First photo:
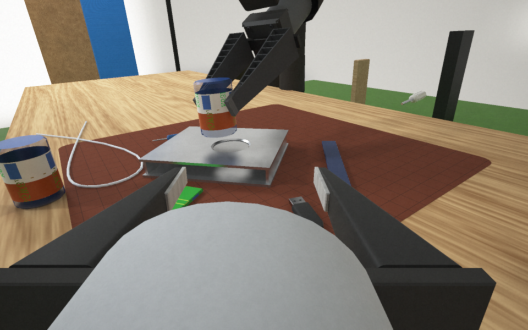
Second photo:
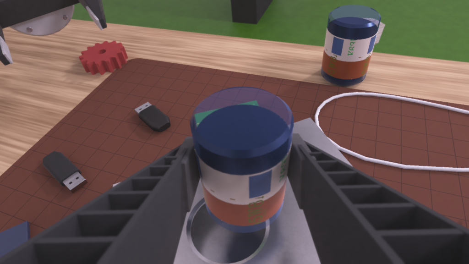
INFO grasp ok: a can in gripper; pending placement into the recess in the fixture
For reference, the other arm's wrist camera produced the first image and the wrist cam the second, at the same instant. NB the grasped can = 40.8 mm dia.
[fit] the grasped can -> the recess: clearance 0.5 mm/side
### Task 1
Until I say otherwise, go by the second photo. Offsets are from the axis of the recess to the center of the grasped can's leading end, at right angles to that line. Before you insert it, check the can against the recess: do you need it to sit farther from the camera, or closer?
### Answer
Closer
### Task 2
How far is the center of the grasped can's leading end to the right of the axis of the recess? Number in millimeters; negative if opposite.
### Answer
10.8
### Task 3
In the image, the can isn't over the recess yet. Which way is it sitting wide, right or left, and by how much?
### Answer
Right, 10.8 mm
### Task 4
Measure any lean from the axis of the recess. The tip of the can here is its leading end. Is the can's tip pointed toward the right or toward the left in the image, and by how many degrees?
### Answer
Toward the left, 2°
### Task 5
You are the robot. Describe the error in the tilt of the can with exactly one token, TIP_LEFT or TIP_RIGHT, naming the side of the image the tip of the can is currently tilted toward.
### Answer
TIP_LEFT
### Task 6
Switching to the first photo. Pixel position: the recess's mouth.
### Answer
[230, 145]
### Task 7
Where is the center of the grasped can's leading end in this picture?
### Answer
[219, 132]
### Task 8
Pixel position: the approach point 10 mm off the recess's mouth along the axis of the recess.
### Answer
[230, 136]
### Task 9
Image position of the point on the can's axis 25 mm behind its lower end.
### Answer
[216, 111]
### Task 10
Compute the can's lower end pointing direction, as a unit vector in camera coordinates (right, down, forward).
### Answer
[0.07, 0.92, 0.39]
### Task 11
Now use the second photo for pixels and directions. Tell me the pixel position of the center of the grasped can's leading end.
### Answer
[244, 198]
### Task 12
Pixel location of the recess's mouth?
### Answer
[227, 224]
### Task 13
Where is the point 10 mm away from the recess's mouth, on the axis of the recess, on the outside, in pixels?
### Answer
[225, 214]
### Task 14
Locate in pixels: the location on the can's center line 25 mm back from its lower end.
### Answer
[243, 168]
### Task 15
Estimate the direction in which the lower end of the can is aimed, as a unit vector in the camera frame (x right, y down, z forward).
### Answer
[0.04, 0.71, 0.71]
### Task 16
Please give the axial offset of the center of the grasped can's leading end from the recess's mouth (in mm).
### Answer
15.1 mm
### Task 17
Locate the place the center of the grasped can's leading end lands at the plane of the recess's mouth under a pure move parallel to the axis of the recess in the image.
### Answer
[245, 213]
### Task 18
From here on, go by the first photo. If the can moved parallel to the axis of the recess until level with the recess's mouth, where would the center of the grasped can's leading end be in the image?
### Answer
[220, 145]
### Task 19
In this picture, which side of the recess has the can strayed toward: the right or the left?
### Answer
It has strayed toward the left.
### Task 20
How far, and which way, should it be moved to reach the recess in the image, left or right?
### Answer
11.7 mm right
